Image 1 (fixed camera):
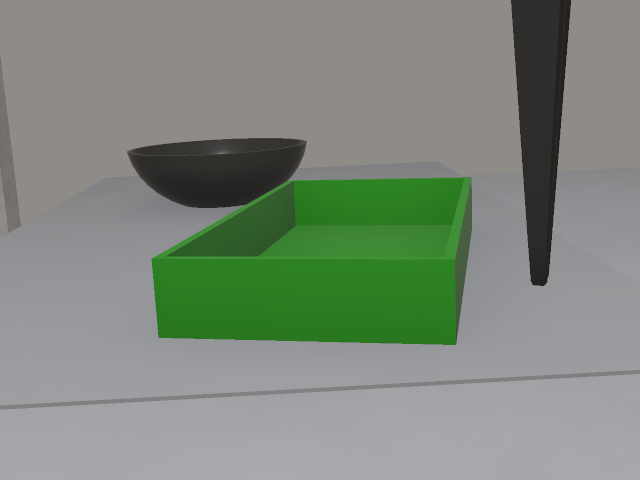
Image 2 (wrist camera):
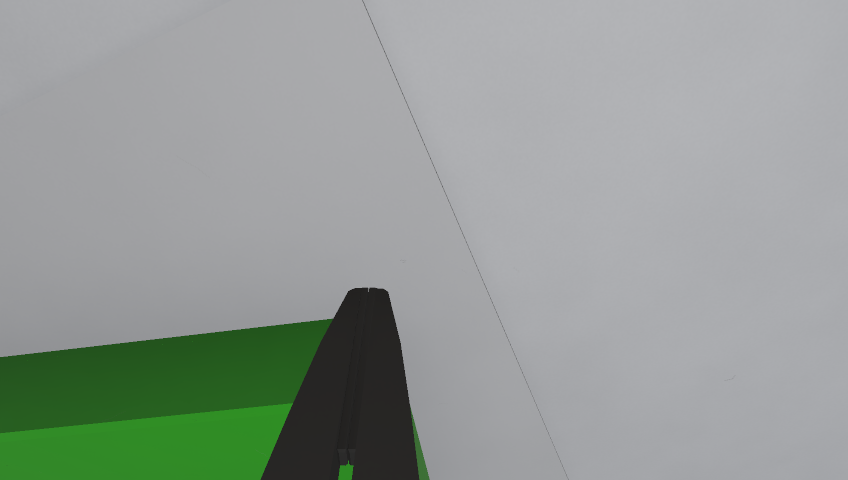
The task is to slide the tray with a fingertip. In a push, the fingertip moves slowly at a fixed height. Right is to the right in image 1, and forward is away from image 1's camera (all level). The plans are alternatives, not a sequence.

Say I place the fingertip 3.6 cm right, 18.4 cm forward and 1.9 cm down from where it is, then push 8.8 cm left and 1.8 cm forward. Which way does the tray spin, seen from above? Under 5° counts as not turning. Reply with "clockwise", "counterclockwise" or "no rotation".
counterclockwise

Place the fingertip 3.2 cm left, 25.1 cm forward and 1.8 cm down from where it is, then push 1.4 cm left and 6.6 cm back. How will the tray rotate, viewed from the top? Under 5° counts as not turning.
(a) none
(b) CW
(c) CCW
a

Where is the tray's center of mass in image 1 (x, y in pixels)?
(349, 252)
